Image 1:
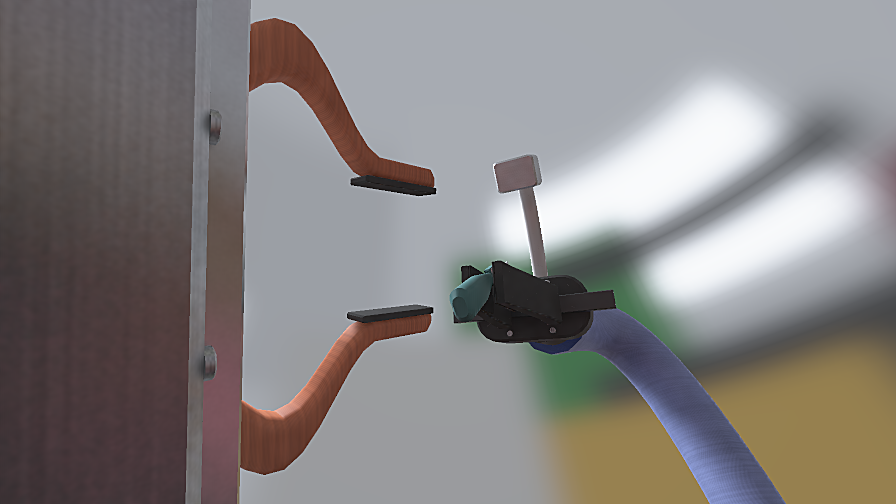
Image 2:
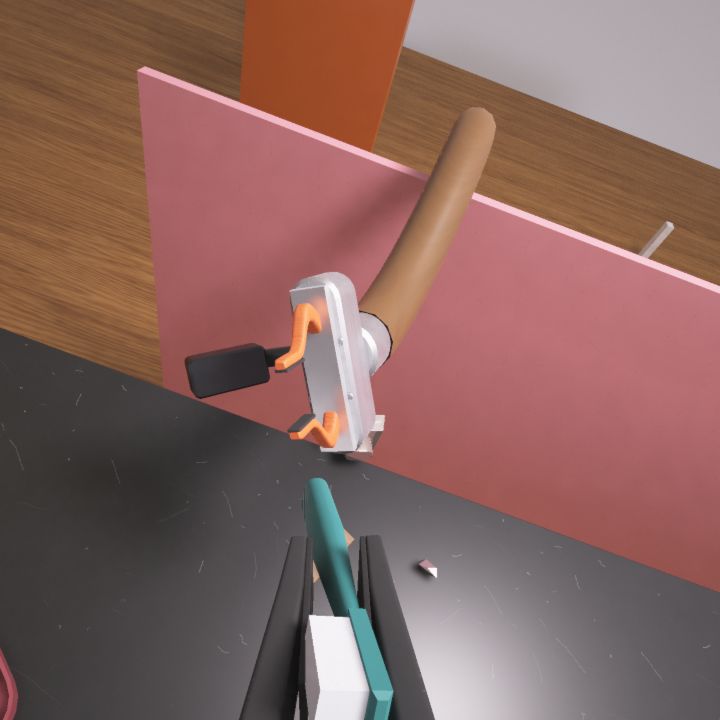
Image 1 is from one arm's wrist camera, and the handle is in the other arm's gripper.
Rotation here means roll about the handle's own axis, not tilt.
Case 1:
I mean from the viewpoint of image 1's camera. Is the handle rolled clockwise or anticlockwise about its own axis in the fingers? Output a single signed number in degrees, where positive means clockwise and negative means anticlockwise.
-10
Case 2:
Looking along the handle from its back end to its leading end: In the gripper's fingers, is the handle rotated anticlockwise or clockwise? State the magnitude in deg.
Clockwise, 10 degrees
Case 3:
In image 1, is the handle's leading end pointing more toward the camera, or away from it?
Toward
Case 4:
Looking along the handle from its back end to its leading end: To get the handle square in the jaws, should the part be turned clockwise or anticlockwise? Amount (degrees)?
Anticlockwise, 10 degrees
